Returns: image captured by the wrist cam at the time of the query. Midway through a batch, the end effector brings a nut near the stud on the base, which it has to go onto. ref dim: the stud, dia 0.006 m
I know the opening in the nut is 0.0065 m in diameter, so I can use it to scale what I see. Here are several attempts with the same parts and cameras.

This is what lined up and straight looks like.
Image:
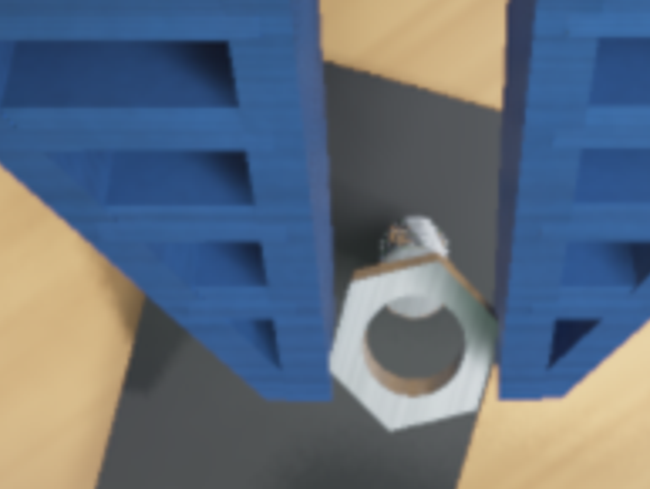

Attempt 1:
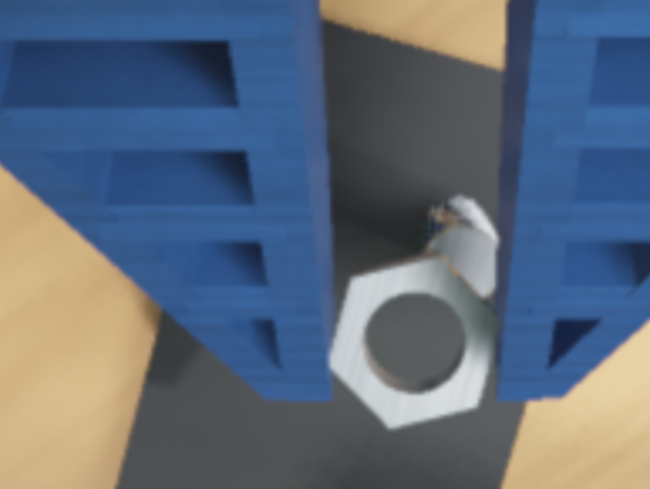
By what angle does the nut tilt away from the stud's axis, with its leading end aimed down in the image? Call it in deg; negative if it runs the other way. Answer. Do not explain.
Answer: 3

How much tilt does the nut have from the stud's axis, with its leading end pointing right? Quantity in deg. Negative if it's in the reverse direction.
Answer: 0

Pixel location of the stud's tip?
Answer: (463, 265)

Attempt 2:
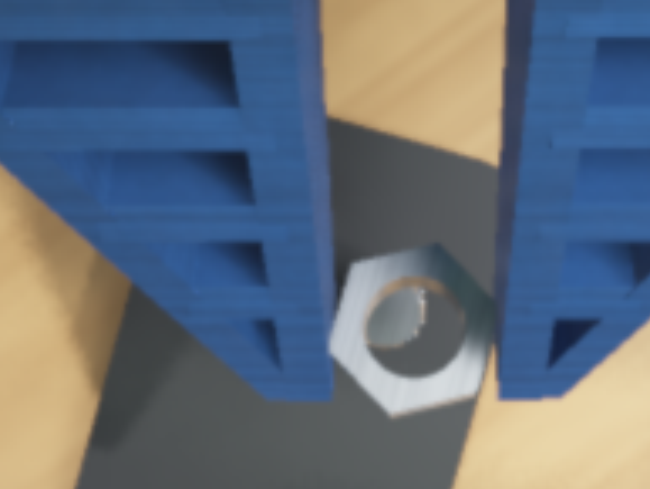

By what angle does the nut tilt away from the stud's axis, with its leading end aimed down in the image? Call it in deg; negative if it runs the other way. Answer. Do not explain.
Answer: 10

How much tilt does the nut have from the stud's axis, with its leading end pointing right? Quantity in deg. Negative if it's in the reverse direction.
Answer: 0

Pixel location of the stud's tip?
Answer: (385, 310)

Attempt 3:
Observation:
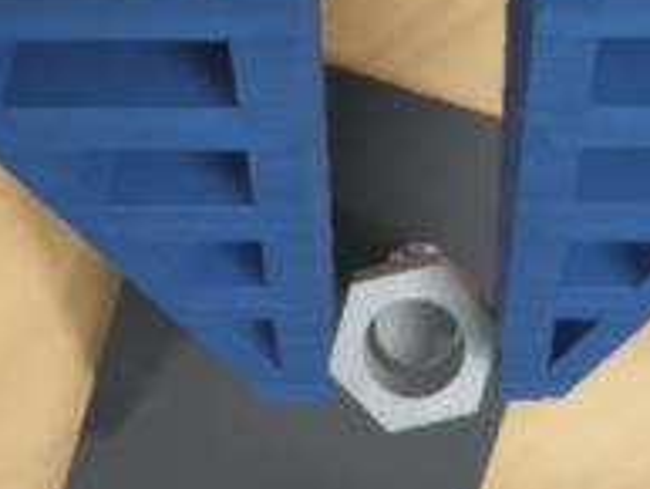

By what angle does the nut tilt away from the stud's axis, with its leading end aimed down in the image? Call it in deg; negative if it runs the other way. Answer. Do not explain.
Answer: -2

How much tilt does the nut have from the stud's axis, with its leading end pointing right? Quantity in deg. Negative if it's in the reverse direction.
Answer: 1

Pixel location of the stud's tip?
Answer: (417, 324)

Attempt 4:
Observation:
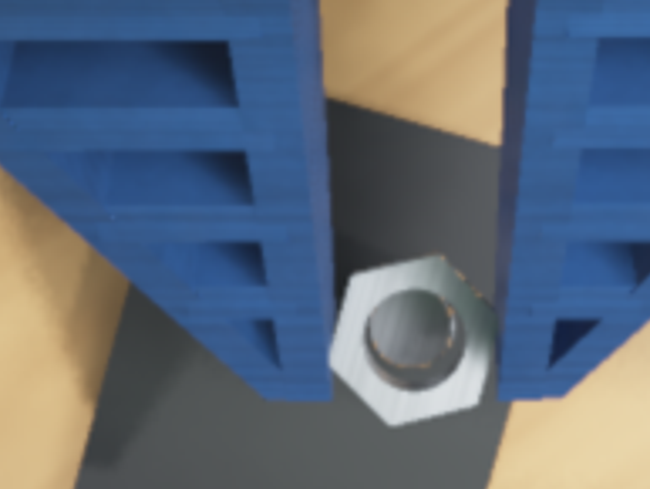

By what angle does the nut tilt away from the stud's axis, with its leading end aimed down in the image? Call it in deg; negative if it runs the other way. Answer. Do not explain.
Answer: 0

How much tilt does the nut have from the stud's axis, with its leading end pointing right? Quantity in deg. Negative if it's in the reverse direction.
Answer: 0

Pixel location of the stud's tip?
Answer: (411, 326)

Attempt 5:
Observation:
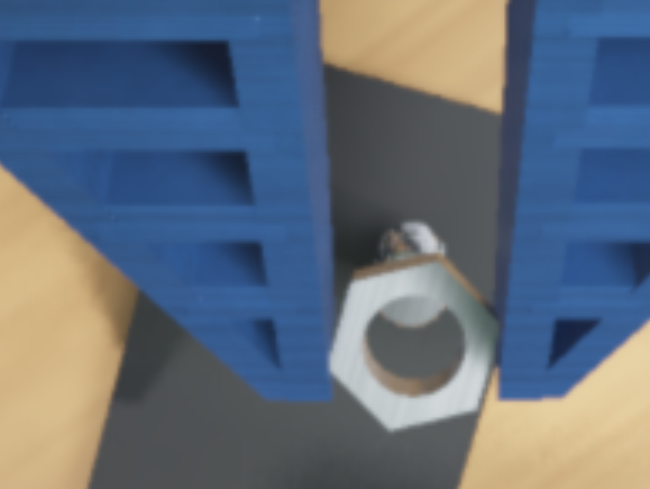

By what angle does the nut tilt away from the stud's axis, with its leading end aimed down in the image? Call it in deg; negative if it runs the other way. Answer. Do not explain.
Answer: 0

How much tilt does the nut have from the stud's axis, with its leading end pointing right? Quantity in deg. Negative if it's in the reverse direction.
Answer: 0

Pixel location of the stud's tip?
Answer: (410, 289)

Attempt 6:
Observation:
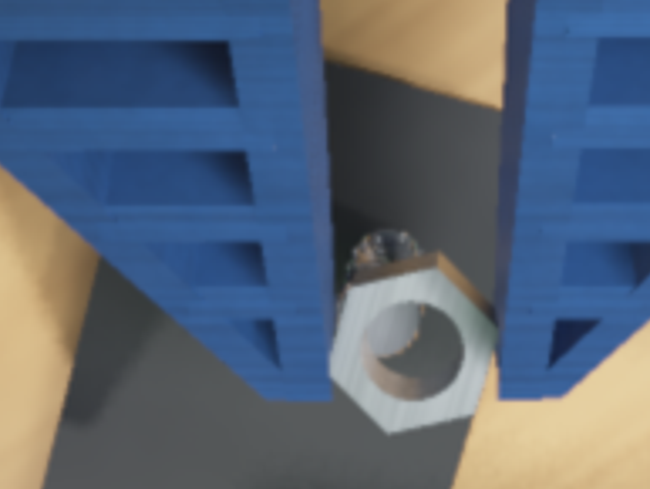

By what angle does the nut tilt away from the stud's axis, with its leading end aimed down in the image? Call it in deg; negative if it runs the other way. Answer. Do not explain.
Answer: -2

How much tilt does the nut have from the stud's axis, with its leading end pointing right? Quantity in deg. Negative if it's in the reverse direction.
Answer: 1

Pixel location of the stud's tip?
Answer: (378, 316)

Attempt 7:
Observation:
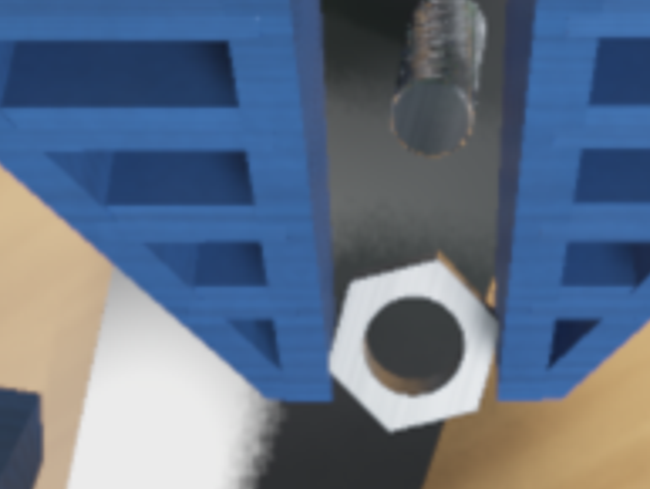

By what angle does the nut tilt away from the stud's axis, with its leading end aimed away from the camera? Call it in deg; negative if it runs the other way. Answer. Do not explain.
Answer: 20

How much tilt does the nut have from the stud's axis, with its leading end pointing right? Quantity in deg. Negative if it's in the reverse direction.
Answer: -1

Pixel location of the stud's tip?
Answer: (431, 119)
